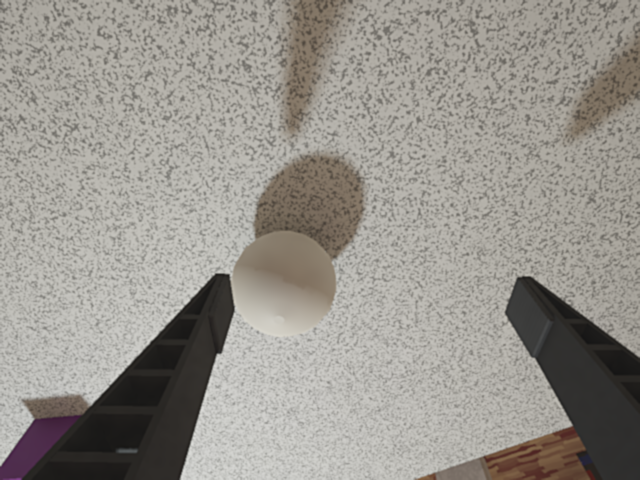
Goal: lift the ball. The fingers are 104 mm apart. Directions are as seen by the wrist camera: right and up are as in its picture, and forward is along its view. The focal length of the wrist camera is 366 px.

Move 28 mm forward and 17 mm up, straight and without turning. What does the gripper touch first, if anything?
The ball
